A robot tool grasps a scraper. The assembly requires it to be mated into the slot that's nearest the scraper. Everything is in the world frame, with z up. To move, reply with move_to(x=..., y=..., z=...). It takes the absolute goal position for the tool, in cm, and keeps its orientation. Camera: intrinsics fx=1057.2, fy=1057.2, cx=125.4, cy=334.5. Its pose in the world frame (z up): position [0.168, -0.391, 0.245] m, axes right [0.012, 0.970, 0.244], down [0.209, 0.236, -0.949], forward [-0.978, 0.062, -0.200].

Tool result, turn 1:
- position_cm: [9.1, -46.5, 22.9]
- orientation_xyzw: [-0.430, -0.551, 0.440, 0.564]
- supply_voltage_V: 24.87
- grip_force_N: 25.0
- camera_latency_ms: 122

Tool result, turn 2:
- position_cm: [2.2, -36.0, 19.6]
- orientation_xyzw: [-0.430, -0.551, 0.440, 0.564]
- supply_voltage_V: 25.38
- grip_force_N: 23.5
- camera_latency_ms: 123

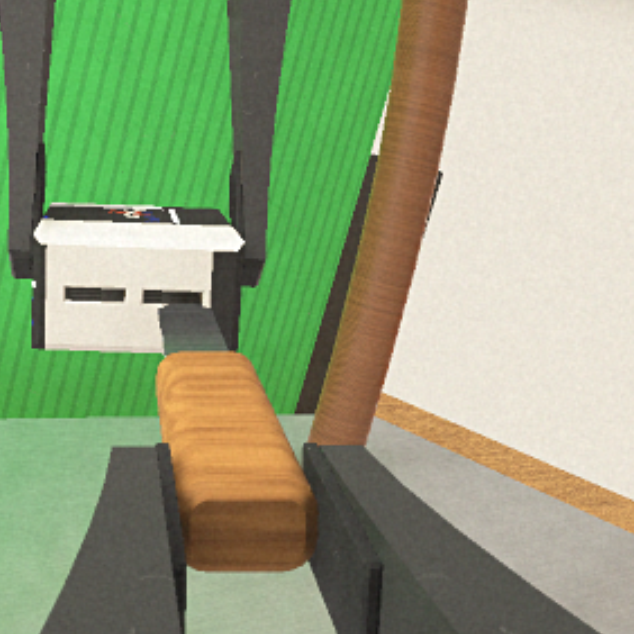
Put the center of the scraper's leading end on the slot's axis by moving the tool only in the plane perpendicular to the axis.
move_to(x=2.2, y=-36.2, z=19.6)
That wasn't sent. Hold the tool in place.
move_to(x=2.2, y=-36.0, z=19.6)
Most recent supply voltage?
25.38 V
